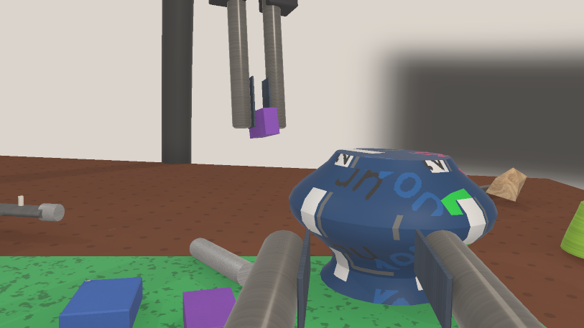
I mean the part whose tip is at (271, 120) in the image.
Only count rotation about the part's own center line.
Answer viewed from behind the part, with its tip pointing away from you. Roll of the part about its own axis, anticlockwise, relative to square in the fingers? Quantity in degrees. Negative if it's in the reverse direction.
-4
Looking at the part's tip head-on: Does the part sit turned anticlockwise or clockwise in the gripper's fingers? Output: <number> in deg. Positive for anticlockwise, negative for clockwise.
4
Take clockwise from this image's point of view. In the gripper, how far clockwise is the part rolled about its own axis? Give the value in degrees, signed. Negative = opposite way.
-4
